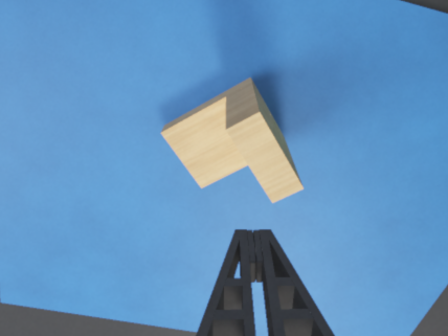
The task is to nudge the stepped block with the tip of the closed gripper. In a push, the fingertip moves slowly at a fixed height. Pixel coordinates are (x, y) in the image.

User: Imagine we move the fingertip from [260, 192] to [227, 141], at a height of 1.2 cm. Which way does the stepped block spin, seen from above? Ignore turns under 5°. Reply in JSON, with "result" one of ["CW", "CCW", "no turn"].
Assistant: {"result": "CW"}

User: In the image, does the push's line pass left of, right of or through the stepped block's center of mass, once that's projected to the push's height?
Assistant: Left of it

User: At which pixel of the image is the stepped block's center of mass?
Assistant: [242, 137]

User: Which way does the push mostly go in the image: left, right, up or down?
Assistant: up
